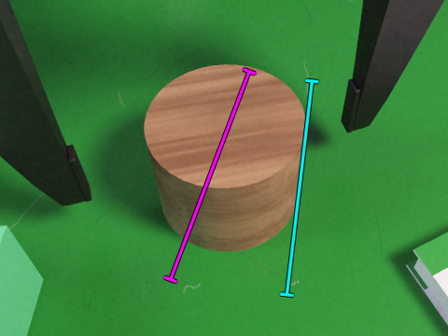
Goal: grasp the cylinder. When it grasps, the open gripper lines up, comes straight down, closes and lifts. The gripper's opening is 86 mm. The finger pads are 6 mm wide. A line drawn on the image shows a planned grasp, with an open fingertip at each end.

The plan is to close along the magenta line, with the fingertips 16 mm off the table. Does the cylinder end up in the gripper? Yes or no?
Yes
